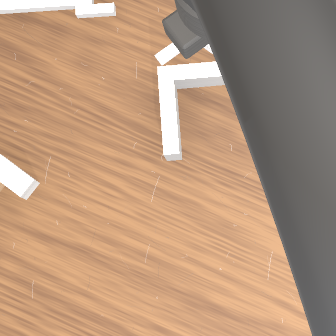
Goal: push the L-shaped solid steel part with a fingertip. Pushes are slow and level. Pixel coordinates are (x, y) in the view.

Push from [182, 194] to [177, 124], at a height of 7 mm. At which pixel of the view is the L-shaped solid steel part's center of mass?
[199, 91]

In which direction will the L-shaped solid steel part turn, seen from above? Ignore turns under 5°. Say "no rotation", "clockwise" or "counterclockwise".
clockwise
